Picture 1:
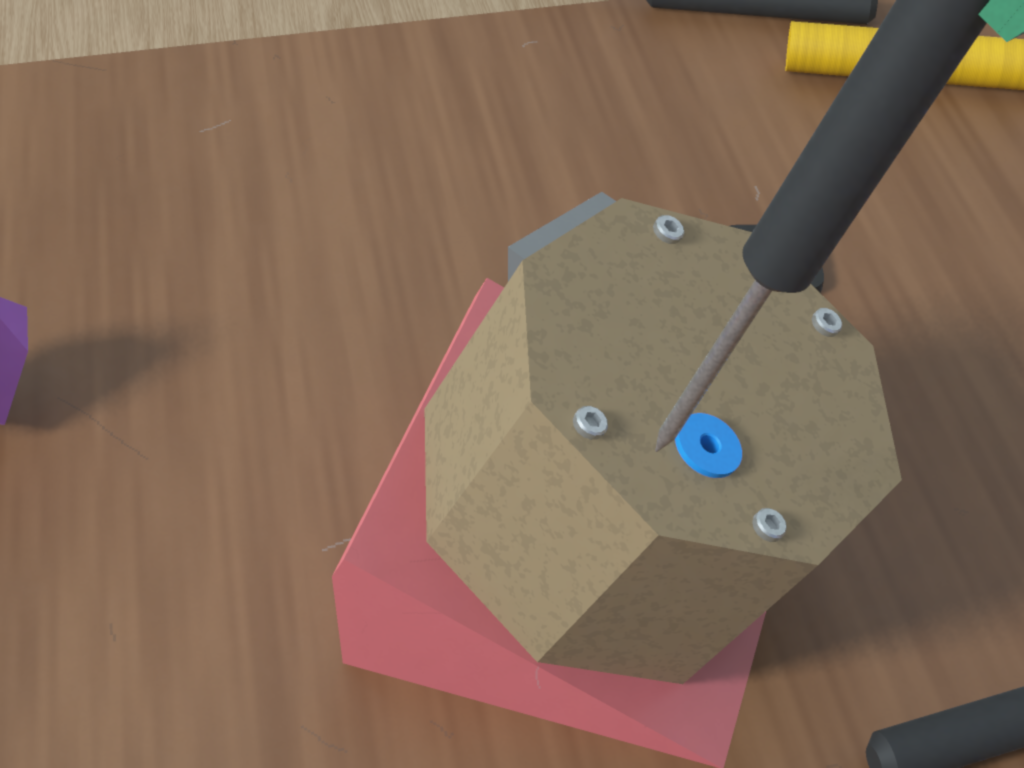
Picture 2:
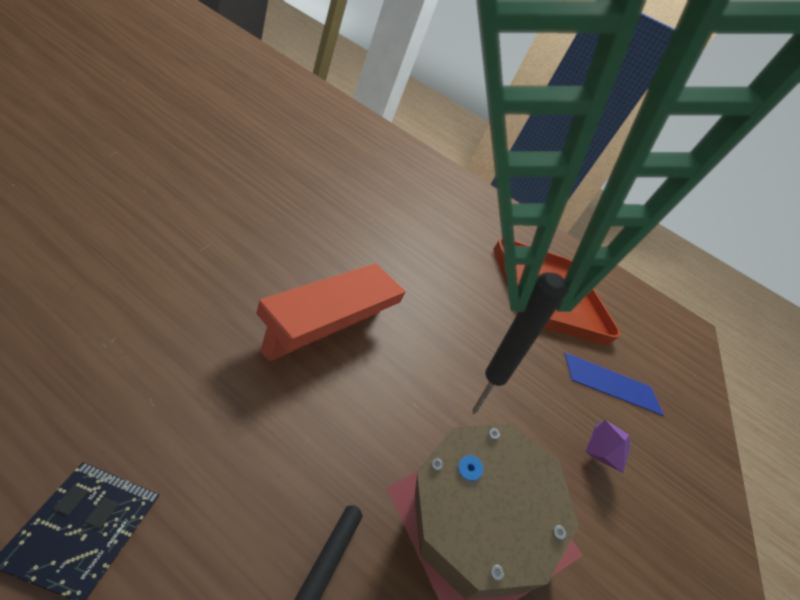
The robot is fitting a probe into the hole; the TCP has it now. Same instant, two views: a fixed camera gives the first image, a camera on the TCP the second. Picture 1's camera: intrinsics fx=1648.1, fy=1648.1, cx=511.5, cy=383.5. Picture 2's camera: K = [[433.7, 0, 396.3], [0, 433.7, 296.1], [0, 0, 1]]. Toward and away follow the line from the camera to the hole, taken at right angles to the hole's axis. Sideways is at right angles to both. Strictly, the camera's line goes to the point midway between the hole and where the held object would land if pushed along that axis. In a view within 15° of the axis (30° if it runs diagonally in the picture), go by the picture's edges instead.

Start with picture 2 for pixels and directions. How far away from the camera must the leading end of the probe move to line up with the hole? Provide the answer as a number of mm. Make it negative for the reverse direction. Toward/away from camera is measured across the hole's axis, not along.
-20
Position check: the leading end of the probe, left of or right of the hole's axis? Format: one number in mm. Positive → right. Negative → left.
-8
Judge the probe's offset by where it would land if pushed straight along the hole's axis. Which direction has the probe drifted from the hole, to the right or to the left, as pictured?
It has drifted to the left.
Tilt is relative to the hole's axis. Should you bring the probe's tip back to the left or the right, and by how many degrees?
The right, 6°
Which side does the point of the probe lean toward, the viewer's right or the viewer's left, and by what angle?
The viewer's left, 6°
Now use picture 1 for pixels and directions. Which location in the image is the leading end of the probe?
(656, 450)
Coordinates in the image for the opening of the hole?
(710, 443)
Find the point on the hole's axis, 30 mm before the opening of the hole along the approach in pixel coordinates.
(808, 337)
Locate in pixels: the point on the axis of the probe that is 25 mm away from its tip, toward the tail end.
(727, 341)
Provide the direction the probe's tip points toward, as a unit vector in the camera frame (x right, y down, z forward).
[-0.33, 0.63, 0.70]
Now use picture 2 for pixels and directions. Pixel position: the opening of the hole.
(470, 467)
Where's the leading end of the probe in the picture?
(472, 414)
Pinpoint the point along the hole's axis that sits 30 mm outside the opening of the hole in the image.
(480, 445)
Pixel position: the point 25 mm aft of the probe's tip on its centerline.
(486, 391)
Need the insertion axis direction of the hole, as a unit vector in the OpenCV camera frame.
[0.00, 0.63, 0.78]
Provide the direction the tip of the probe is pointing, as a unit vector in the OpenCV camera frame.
[-0.11, 0.61, 0.78]
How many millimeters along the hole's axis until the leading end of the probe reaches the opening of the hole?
12 mm
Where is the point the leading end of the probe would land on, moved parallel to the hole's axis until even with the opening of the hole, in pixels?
(469, 423)
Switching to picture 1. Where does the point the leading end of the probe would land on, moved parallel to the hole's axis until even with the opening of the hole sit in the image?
(620, 492)
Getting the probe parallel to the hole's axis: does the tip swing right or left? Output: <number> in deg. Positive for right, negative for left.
-6
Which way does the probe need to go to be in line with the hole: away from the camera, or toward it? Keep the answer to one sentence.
It needs to go away from the camera.
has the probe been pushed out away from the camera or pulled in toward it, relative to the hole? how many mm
pulled in toward the camera, 21 mm
